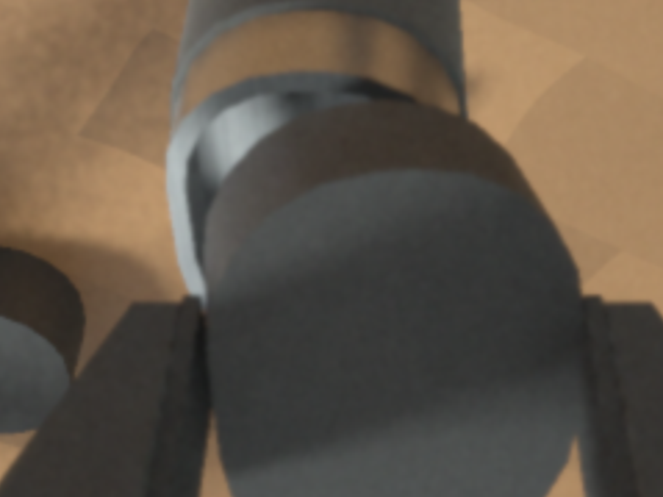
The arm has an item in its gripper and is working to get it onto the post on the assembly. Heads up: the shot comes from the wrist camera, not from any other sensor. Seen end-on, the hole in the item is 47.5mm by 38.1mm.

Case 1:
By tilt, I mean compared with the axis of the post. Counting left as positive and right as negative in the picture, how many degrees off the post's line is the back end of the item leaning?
-7°
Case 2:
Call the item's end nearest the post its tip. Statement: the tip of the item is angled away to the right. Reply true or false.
false
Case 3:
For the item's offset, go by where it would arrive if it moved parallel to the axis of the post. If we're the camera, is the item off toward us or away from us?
away from us
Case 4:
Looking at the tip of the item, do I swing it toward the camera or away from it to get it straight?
Toward
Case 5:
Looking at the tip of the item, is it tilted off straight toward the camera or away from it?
Away
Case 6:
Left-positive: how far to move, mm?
7.4 mm
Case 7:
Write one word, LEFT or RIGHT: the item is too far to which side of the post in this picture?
RIGHT
